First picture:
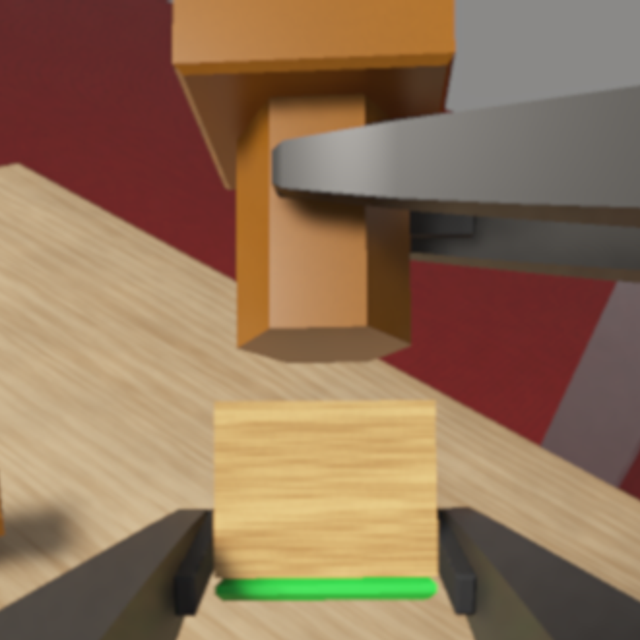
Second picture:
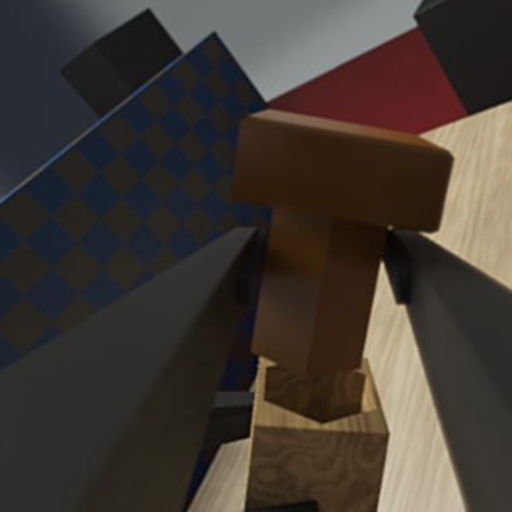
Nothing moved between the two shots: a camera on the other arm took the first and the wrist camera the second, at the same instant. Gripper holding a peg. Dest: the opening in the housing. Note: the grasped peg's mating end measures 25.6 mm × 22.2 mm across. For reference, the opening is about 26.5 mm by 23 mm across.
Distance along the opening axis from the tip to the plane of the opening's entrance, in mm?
9 mm
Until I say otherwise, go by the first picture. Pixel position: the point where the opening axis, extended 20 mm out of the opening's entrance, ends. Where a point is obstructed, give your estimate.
(323, 280)
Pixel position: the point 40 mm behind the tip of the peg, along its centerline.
(321, 85)
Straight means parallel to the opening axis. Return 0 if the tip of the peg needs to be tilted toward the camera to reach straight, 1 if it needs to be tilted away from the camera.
1
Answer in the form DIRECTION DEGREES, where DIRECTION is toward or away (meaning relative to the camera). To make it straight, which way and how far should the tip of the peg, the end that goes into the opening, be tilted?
away 2
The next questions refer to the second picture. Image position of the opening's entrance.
(318, 386)
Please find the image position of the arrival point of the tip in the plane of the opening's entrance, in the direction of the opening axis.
(301, 385)
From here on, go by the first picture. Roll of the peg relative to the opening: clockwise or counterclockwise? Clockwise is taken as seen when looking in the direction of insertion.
Clockwise
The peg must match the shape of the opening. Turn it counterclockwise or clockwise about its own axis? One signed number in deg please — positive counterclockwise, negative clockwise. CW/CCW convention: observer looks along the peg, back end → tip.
4
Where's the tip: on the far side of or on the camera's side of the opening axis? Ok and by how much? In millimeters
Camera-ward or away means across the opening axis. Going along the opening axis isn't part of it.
Camera's side, 4 mm
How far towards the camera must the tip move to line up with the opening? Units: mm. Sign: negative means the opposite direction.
-4
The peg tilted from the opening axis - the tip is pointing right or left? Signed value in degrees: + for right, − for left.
0
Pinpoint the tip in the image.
(323, 346)
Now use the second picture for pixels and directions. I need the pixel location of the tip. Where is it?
(306, 345)
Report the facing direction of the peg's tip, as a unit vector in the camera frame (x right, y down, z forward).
[-0.17, 0.97, 0.16]
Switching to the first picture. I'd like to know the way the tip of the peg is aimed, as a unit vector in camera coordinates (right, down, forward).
[0.01, 1.00, -0.09]
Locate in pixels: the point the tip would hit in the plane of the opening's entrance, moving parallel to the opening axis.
(323, 409)
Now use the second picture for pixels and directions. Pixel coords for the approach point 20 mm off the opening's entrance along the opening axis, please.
(330, 298)
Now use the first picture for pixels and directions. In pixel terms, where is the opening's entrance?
(324, 411)
